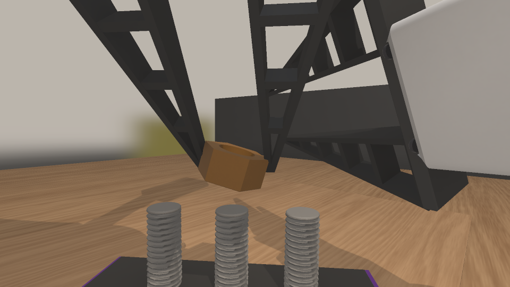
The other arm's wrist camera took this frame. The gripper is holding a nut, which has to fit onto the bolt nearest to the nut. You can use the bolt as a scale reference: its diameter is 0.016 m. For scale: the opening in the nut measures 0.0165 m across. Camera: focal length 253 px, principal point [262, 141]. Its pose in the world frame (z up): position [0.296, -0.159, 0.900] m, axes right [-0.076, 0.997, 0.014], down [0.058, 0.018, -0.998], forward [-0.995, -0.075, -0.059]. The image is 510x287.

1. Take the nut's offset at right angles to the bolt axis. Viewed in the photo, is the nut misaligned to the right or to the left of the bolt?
Left

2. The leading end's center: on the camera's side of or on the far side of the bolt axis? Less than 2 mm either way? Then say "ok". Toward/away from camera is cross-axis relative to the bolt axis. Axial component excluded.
camera's side

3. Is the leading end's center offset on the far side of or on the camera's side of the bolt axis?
camera's side

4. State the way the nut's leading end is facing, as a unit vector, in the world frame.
[-0.03, -0.27, -0.96]

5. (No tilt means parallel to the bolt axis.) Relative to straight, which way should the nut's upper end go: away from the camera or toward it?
Its upper end should go away from the camera.

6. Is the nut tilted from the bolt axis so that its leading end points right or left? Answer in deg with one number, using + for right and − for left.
-15.2

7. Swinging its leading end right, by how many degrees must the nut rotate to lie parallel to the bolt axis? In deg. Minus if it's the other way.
15.2

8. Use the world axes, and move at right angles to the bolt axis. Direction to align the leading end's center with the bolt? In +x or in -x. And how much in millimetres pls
-x, 4.1 mm

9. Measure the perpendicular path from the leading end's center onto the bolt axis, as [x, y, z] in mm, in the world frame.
[-4.1, 0.7, 0.0]

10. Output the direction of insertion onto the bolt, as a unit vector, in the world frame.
[0.00, 0.00, -1.00]

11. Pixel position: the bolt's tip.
[232, 209]

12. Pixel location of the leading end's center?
[228, 179]

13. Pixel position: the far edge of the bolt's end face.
[231, 204]

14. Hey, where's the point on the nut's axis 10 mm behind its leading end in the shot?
[235, 158]

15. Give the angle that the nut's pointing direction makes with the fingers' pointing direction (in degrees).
40.5 deg

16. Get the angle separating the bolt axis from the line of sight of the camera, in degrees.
71.7 deg

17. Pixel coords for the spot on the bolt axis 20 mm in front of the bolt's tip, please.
[232, 166]

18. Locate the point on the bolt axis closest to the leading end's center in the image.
[232, 177]

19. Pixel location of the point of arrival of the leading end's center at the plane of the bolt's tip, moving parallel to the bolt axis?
[228, 211]

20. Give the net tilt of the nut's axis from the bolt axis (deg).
16.0 deg
